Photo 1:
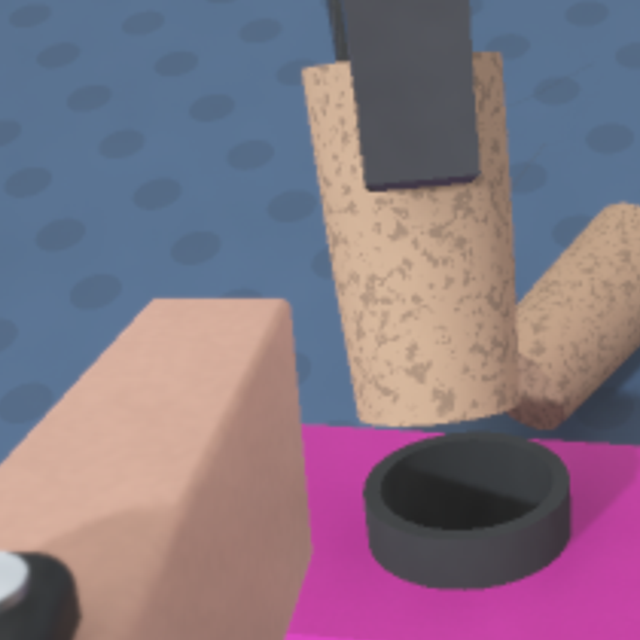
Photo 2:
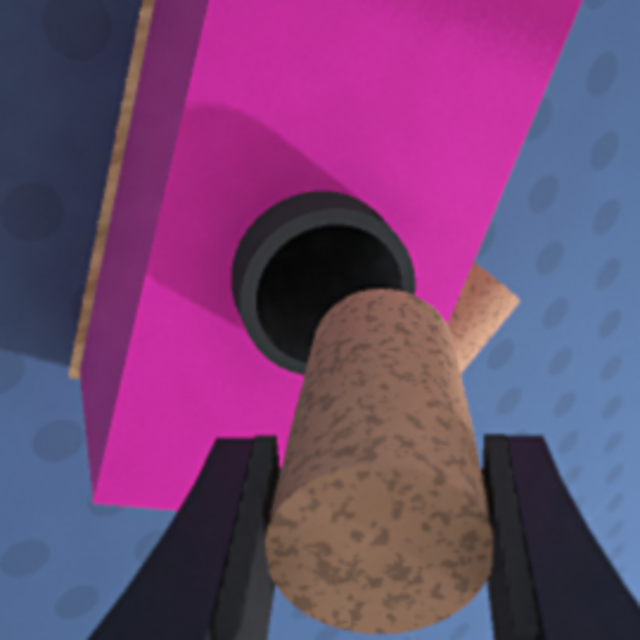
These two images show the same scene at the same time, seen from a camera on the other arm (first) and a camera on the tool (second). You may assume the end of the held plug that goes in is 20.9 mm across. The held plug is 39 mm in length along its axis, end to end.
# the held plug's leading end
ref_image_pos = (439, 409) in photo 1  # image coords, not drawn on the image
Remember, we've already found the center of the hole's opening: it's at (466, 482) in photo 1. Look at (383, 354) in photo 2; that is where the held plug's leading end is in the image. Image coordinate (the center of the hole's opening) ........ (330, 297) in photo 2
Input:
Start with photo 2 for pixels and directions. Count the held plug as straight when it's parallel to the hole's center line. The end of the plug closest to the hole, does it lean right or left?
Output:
It leans right.

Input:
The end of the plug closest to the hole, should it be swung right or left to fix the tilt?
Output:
It should be swung left.

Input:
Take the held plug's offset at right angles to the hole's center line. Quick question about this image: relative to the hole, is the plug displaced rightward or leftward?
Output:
It's displaced rightward.

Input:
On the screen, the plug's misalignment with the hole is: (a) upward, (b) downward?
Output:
(b) downward

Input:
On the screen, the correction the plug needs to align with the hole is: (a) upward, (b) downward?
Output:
(a) upward
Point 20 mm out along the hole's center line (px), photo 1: (456, 335)
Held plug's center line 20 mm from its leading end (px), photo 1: (421, 236)
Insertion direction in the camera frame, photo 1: [0.02, 0.87, 0.49]
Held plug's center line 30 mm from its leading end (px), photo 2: (381, 496)
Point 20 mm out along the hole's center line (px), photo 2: (374, 366)
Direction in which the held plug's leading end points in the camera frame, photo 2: [-0.03, -0.61, 0.79]
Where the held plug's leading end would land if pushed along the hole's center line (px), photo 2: (356, 312)
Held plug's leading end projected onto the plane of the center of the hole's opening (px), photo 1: (447, 501)

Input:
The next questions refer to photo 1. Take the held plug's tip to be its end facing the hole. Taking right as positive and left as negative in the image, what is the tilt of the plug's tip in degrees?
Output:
2°

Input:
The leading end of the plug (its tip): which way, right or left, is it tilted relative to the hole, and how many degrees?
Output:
Right, 2°
